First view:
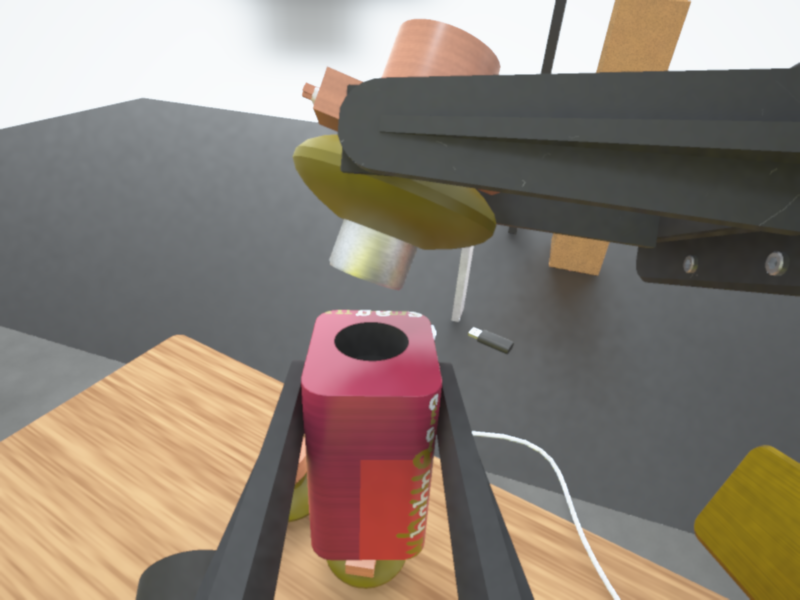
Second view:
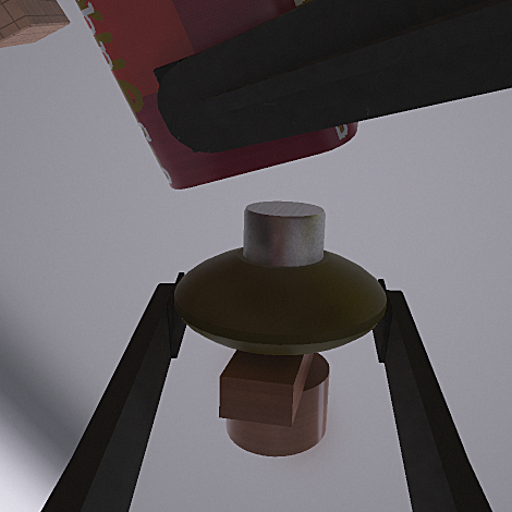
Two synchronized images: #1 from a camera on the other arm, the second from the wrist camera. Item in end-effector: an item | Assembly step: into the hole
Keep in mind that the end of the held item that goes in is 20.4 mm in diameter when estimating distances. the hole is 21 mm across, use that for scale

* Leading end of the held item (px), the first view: (365, 276)
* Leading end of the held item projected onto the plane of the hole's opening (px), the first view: (364, 339)
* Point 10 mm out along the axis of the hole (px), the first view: (372, 308)
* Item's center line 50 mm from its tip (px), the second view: (277, 390)
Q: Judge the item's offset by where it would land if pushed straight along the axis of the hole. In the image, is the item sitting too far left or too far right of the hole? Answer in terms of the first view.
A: Left
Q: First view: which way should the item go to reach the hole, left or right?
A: right
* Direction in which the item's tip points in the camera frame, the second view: [0.05, -0.98, -0.19]
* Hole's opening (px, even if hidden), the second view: (256, 142)
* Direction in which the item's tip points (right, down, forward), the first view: [-0.36, 0.93, 0.10]
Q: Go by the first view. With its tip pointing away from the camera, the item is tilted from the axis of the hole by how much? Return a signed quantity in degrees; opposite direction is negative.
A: -19
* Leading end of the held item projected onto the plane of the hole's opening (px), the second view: (257, 139)
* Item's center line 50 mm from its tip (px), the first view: (434, 90)
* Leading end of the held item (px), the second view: (285, 208)
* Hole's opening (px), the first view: (371, 340)
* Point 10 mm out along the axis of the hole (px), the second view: (271, 179)
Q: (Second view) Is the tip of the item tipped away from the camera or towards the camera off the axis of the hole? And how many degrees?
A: Away, 13 deg
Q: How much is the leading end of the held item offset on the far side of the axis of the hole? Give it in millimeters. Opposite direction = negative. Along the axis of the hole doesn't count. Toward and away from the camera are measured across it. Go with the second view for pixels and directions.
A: 2
